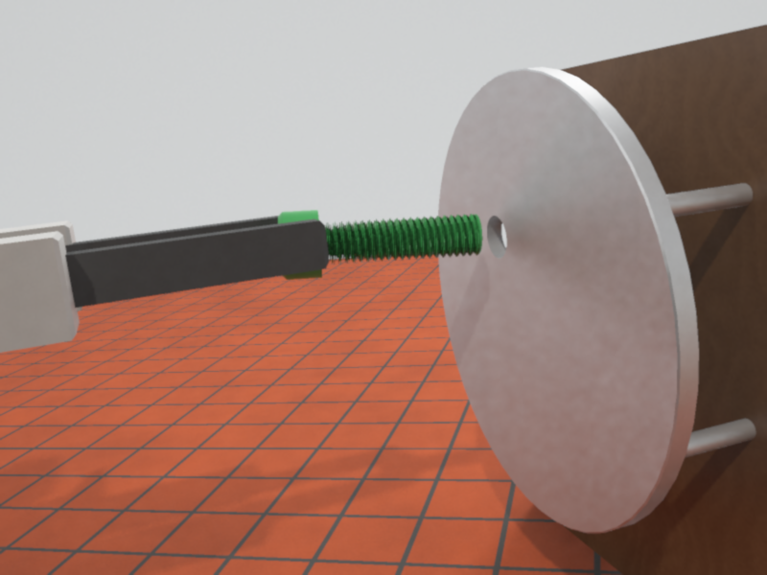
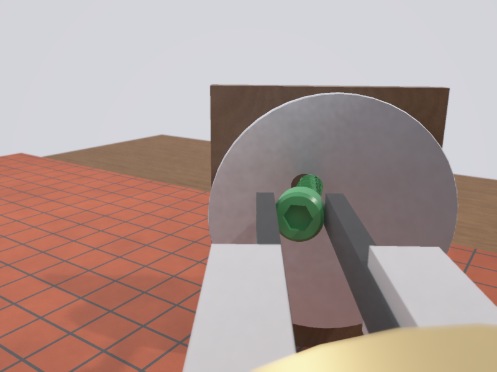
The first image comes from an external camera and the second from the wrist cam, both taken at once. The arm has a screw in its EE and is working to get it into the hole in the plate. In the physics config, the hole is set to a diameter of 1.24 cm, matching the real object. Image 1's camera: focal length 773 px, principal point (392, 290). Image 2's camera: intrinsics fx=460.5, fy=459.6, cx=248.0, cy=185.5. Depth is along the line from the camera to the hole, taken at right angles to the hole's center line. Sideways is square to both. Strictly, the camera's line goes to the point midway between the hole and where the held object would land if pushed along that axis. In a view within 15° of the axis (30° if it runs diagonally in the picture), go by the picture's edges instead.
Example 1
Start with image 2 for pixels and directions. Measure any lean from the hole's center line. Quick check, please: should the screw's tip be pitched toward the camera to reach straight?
Yes
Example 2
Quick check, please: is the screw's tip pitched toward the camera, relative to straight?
No
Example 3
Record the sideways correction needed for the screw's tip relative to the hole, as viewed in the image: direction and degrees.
Left, 9°
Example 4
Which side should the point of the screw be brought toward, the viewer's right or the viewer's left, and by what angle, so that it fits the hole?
The viewer's left, 9°
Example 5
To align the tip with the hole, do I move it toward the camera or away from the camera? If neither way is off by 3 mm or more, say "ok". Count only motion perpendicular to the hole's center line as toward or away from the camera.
ok
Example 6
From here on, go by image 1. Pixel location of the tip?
(477, 234)
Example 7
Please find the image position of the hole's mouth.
(496, 237)
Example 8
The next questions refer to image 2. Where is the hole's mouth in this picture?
(303, 186)
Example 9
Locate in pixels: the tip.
(310, 186)
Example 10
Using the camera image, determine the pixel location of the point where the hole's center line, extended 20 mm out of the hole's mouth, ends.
(308, 198)
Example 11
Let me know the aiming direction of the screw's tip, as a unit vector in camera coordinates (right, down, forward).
[0.21, -0.21, 0.96]
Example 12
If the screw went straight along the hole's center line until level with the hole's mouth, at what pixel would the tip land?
(308, 182)
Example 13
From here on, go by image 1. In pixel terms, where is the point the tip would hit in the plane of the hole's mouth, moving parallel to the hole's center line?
(499, 231)
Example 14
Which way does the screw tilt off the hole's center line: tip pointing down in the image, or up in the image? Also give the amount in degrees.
5° down
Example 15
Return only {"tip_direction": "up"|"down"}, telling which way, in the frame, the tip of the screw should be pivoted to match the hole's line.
{"tip_direction": "up"}
